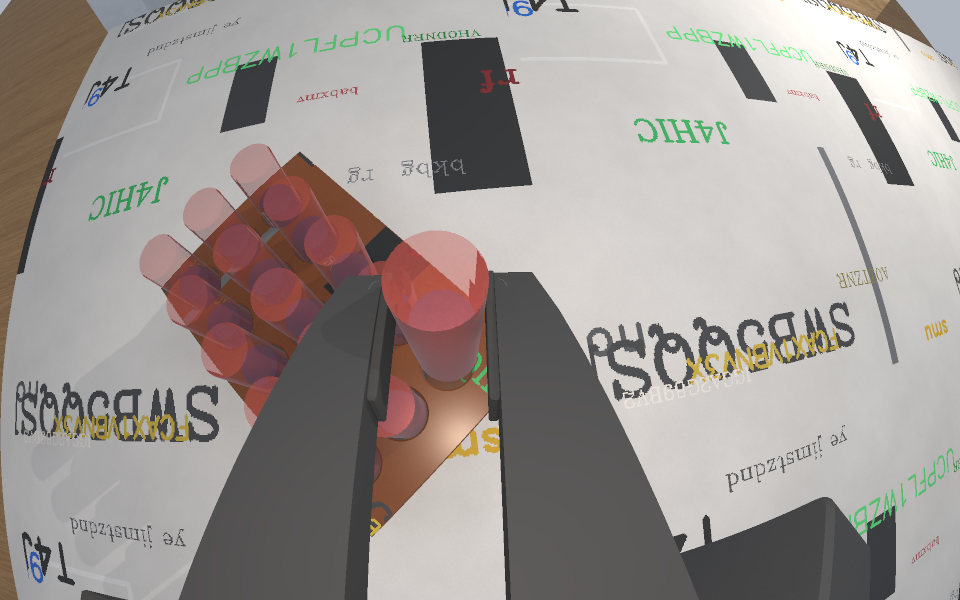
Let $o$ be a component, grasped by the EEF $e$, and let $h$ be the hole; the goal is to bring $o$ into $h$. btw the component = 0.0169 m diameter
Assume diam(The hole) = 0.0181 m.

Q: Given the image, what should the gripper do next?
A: Shift the component 1.3 mm to the left and 1.6 mm toward the top of the picture. Then push it straight in.
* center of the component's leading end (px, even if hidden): (447, 352)
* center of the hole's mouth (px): (446, 363)
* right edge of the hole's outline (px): (473, 363)
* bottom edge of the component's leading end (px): (447, 379)
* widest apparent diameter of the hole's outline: 53 px
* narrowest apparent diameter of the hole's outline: 52 px
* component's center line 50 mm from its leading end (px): (437, 296)
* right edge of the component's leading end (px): (474, 352)
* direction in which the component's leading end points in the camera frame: [-0.04, 0.31, 0.95]
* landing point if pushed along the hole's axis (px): (450, 367)
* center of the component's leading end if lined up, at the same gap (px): (443, 346)
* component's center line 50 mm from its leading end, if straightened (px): (437, 296)
